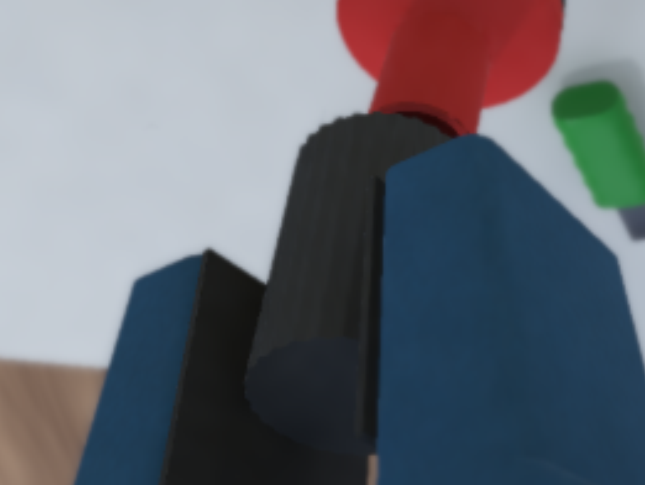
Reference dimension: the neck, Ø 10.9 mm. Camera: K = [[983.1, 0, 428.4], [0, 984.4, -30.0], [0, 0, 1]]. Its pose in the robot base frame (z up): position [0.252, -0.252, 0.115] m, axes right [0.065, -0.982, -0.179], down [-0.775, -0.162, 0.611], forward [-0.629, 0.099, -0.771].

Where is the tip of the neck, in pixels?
(417, 143)
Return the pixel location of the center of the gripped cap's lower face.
(383, 175)
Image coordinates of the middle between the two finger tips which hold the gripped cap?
(371, 274)
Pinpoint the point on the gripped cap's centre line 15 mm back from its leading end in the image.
(363, 321)
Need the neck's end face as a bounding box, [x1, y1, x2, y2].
[362, 103, 473, 181]
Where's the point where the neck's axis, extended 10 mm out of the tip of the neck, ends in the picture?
(396, 228)
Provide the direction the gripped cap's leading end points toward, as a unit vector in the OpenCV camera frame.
[0.07, -0.60, 0.80]
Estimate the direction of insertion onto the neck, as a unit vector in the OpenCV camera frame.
[0.18, -0.61, 0.77]
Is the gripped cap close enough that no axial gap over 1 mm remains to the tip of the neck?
No
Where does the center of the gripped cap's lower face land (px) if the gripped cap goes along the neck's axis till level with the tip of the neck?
(396, 128)
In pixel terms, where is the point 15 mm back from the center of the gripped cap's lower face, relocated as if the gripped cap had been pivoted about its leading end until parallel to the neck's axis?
(342, 322)
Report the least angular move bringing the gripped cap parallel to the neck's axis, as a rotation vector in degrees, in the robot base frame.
[-6, -2, 0]
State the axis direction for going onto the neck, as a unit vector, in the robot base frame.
[0.00, 0.00, -1.00]
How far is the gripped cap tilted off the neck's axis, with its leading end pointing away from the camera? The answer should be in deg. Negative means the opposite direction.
2.9
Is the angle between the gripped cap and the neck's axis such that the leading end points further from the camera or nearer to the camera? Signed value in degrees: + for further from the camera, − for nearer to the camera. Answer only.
2.9
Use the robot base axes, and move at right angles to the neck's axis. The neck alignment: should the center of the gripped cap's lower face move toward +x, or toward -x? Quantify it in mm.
-x, 1.5 mm
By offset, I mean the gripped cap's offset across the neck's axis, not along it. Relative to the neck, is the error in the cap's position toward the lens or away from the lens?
Toward the lens
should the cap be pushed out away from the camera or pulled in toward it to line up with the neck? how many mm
pushed out away from the camera, 1.3 mm
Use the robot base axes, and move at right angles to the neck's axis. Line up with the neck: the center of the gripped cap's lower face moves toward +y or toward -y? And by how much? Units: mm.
-y, 2.1 mm
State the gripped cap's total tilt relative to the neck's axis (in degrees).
6.6°
